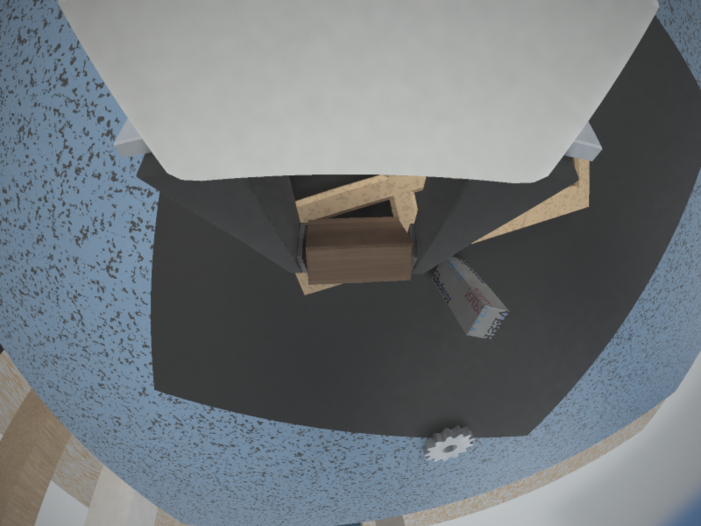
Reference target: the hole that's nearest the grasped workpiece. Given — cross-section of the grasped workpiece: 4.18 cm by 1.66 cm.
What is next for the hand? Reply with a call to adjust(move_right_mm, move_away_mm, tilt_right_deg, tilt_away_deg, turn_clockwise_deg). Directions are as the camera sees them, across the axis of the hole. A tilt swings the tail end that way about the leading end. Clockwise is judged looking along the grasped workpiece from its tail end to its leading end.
adjust(-1.1, 0.3, 1, 0, -16)
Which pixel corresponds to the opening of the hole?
(350, 233)
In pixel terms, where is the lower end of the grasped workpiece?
(352, 233)
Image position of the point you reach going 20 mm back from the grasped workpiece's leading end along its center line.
(357, 251)
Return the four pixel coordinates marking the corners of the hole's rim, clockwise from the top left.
(299, 228), (390, 200), (399, 238), (313, 264)
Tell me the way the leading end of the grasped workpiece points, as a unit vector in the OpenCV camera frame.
[-0.10, -0.48, 0.87]
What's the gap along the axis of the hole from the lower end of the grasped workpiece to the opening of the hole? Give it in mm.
1.9 mm
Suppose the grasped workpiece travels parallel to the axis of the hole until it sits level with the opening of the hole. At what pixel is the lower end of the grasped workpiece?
(352, 232)
